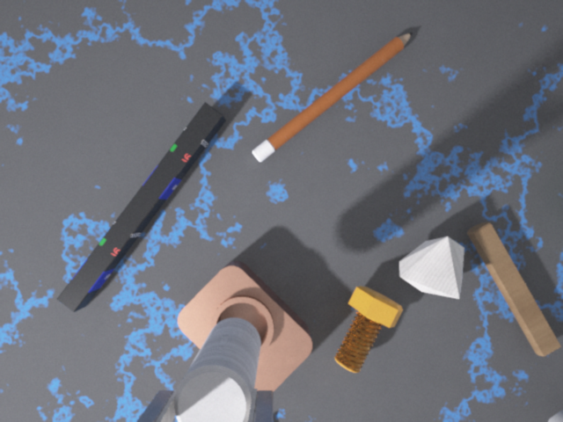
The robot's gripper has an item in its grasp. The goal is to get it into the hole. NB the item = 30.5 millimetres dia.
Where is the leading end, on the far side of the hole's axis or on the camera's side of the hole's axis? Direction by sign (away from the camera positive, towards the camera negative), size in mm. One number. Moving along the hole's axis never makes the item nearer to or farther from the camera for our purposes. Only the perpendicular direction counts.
-1

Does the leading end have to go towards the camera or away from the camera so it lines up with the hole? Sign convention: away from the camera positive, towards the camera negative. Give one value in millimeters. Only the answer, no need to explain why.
1

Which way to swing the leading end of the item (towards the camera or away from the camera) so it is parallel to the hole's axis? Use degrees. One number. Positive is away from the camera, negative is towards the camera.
0

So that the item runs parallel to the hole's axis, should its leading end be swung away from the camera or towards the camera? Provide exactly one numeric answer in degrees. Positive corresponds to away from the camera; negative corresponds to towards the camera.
0

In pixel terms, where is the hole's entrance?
(241, 328)

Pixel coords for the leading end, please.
(234, 343)

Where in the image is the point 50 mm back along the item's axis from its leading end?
(220, 383)

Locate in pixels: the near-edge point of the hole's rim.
(250, 304)

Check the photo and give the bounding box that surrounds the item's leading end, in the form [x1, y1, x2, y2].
[211, 320, 257, 365]

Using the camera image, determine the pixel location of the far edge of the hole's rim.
(233, 353)

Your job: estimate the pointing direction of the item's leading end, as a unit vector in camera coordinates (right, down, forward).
[0.00, 0.00, 1.00]

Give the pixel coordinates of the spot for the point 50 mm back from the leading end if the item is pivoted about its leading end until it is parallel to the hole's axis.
(220, 383)

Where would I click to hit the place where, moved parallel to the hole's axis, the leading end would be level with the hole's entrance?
(240, 327)

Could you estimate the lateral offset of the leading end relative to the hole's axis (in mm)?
2 mm
